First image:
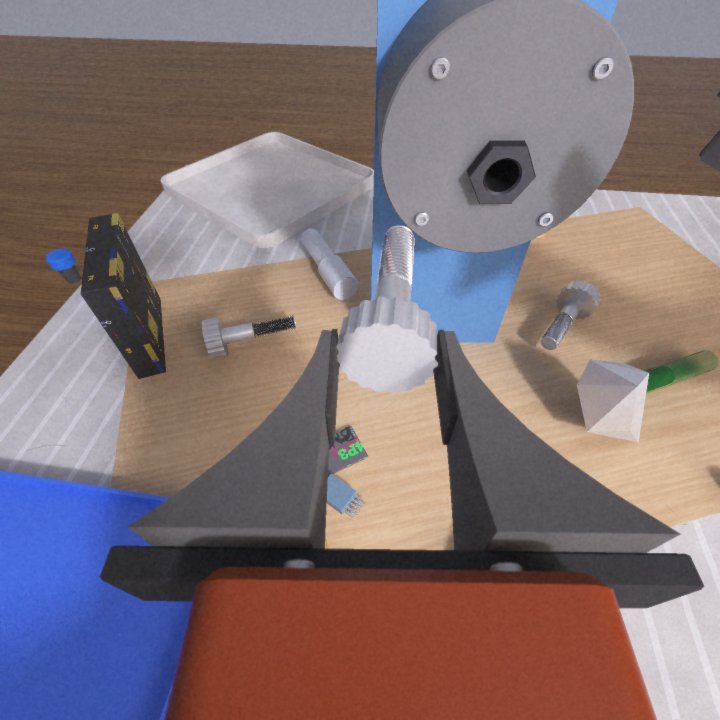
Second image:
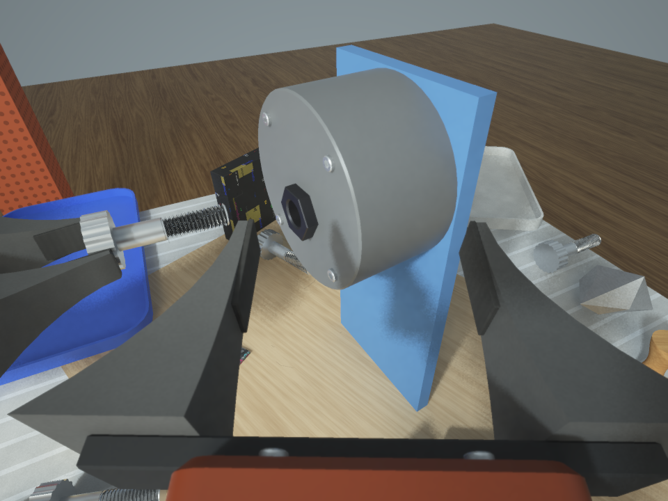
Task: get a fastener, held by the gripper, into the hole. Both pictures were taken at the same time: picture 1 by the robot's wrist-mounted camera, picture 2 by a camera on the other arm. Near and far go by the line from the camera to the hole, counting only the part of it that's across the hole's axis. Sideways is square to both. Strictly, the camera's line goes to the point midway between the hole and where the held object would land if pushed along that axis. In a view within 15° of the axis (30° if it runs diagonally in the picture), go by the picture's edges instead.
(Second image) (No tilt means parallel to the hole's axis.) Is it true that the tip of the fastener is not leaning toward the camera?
No
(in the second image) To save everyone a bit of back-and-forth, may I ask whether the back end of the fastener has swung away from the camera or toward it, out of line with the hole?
Away
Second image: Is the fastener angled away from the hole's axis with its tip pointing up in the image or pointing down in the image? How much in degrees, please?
Down, 5°
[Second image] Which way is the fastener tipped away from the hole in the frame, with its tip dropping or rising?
dropping
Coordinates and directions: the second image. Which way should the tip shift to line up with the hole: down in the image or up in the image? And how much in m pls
Down, 0.0104 m
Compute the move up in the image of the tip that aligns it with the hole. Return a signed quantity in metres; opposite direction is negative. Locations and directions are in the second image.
-0.0104
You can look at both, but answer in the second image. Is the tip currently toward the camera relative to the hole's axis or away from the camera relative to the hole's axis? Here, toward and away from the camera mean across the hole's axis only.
Away
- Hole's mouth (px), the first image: [502, 177]
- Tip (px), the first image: [399, 238]
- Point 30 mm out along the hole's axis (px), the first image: [520, 219]
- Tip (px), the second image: [226, 214]
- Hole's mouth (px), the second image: [293, 214]
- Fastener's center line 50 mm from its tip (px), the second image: [122, 238]
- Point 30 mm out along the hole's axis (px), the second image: [230, 236]
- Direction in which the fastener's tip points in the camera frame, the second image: [0.90, -0.26, 0.35]
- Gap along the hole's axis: 0.0197 m
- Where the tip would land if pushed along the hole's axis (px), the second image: [261, 202]
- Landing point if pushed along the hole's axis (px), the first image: [396, 211]
